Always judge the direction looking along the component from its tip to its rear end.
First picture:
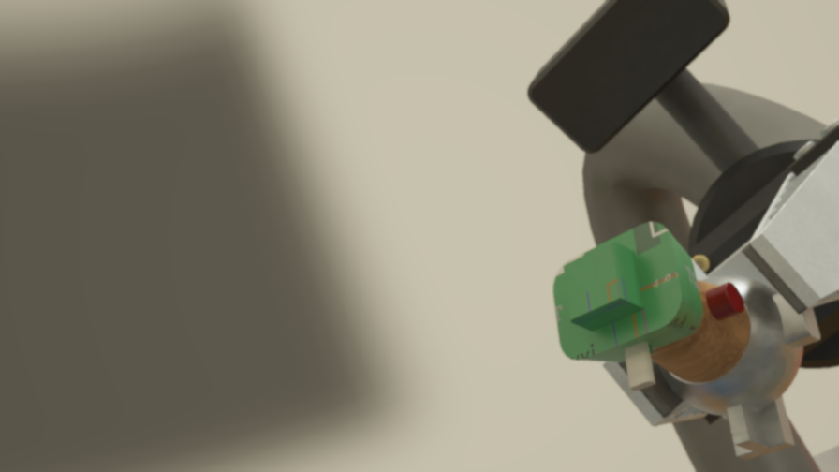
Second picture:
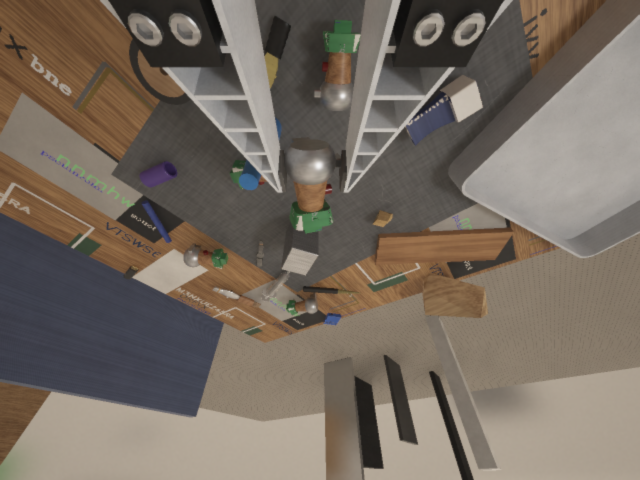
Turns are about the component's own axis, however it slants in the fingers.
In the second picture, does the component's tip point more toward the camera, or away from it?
Away
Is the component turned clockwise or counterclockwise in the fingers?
Clockwise
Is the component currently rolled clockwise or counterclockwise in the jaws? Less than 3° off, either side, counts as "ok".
Clockwise
